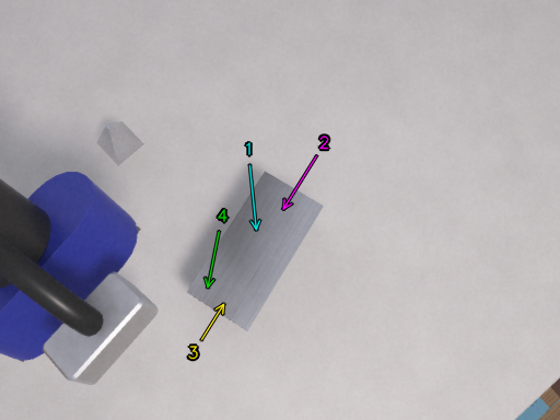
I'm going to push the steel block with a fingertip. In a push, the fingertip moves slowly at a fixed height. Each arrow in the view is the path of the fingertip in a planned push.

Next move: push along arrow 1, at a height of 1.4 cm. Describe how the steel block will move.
It slides, and turns clockwise by about 15° (seen from above).
